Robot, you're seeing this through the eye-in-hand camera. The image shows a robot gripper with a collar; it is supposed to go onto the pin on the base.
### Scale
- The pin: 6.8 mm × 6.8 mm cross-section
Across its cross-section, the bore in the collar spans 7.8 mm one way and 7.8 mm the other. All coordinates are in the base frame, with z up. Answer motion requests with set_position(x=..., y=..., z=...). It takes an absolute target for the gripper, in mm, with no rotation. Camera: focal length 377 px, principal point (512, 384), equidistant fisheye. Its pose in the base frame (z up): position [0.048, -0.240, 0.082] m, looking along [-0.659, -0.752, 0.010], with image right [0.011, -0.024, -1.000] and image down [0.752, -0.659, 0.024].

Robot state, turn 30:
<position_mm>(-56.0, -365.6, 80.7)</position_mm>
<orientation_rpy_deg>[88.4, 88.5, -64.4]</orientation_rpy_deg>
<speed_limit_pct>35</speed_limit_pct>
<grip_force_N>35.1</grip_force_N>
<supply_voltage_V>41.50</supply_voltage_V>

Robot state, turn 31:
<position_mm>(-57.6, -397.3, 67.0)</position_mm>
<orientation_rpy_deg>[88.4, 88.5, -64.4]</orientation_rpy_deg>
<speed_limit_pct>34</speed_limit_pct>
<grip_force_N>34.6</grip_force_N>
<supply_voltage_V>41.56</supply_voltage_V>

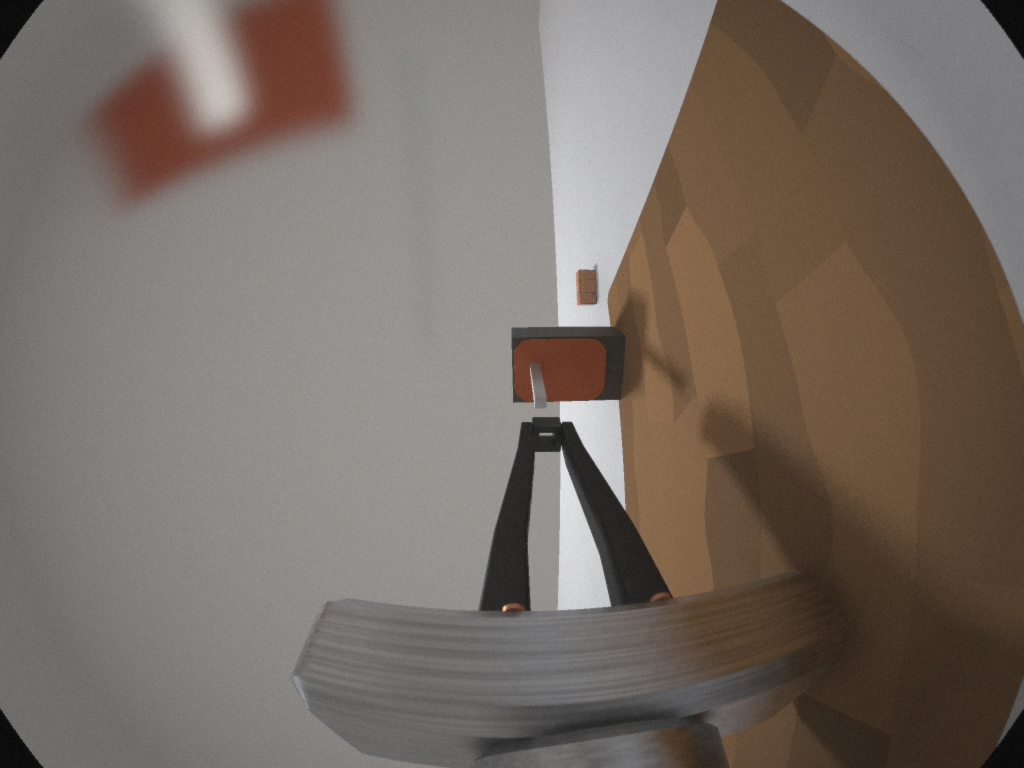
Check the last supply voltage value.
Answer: 41.56 V

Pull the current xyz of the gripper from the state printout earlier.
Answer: (-57.6, -397.3, 67.0)
